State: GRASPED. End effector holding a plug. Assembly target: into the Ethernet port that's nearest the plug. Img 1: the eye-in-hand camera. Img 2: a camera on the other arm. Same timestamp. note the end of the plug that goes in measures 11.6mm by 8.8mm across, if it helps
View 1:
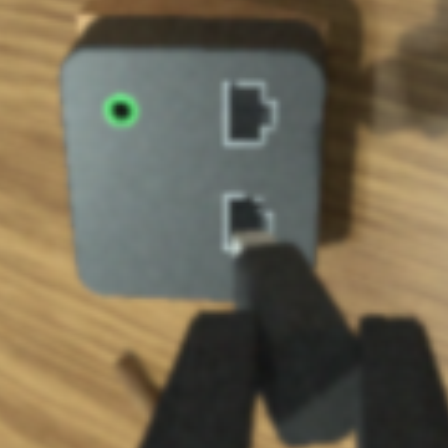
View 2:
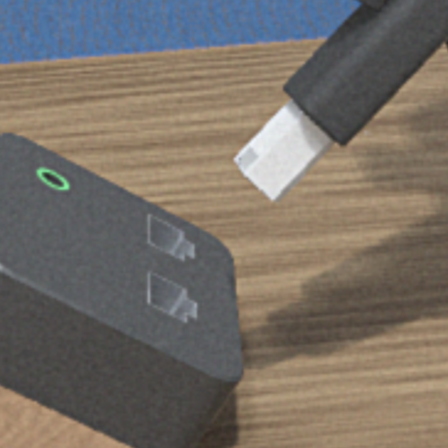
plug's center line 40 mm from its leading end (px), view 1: (303, 362)
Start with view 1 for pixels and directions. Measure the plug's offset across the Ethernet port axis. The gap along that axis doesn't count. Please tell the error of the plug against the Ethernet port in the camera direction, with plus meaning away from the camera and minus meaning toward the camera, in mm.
-6.5 mm
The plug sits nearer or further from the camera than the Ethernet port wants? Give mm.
Nearer, 6.5 mm.
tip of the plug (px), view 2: (252, 180)
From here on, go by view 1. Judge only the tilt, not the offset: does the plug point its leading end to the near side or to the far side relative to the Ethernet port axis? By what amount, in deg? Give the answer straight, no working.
far side, 13 deg
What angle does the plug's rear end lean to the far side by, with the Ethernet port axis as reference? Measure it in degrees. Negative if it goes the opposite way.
-13
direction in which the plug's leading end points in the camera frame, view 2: [-0.69, 0.72, 0.03]
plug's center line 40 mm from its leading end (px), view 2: (411, 13)
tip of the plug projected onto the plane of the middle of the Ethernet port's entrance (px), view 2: (182, 288)
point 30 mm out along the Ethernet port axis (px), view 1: (231, 308)
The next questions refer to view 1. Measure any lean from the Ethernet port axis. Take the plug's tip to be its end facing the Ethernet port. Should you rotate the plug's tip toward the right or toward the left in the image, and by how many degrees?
Toward the right, 13°
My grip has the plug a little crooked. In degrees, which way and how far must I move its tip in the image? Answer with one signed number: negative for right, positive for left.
-13°
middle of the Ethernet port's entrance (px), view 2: (167, 296)
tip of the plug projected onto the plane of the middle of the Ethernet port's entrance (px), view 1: (259, 197)
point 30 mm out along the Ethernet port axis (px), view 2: (255, 158)
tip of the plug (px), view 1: (251, 262)
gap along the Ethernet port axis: 24.2 mm
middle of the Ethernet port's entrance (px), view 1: (243, 224)
